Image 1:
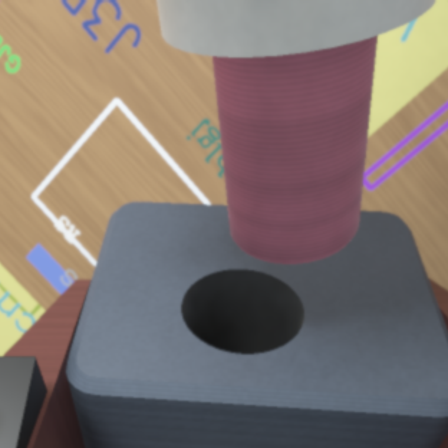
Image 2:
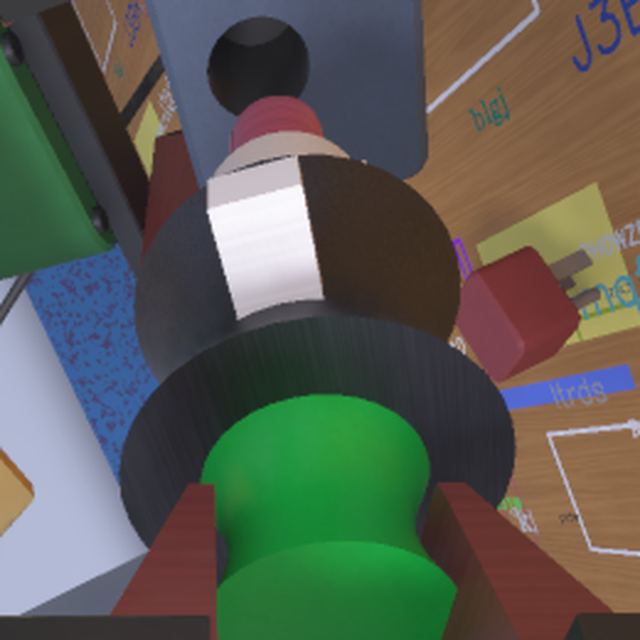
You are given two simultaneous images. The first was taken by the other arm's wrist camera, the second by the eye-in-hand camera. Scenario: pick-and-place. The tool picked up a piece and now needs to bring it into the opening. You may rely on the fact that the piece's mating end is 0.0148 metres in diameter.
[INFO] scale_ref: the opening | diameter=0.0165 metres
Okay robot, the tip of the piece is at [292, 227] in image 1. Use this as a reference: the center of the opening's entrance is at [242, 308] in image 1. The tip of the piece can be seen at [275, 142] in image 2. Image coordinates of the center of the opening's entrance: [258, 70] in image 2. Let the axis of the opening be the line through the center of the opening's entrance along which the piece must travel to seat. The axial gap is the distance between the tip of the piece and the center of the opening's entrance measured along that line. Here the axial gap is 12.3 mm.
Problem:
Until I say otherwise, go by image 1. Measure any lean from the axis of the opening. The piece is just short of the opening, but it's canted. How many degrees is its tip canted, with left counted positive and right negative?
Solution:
-9°

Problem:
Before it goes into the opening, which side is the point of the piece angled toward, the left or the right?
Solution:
It's angled toward the right.

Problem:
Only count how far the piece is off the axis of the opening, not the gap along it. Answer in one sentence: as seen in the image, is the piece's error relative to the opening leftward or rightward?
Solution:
Its error is rightward.

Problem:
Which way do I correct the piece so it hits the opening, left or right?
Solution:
left

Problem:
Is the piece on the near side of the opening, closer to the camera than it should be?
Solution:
No

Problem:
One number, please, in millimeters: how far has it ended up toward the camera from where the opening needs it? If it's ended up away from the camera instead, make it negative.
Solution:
-1.9 mm
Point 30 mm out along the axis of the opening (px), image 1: [269, 73]
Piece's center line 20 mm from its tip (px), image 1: [292, 41]
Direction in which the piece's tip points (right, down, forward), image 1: [0.16, 0.69, 0.70]
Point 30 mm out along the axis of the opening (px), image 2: [267, 188]
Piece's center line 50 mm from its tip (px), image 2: [296, 328]
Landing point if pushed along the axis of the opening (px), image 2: [272, 97]
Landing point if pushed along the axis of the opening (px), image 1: [278, 303]

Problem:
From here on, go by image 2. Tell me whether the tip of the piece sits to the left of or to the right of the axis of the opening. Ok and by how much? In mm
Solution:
Right, 1.9 mm

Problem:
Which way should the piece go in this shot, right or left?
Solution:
It should go left.
